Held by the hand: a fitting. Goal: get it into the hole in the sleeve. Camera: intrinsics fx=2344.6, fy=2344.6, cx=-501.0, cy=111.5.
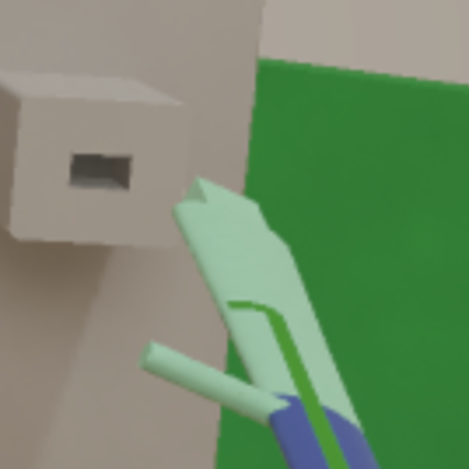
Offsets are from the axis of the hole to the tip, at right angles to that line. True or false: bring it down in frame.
True
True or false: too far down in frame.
False
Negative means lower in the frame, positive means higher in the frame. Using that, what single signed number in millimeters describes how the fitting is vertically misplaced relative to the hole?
+3 mm
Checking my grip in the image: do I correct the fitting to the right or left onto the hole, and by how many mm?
Right, 1 mm
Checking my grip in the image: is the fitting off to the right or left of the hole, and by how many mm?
Left, 1 mm
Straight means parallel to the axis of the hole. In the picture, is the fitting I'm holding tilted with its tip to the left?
No
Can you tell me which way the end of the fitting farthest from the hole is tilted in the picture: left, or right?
Left
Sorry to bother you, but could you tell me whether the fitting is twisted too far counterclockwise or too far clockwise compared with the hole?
Clockwise
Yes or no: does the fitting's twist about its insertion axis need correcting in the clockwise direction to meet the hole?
No
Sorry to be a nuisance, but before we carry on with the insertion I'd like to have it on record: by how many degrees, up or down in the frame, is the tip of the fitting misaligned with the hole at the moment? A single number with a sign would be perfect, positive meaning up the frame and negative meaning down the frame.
+10°
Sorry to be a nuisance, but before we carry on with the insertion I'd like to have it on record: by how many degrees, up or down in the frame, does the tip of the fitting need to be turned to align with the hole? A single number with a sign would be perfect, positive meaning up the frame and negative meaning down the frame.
-10°
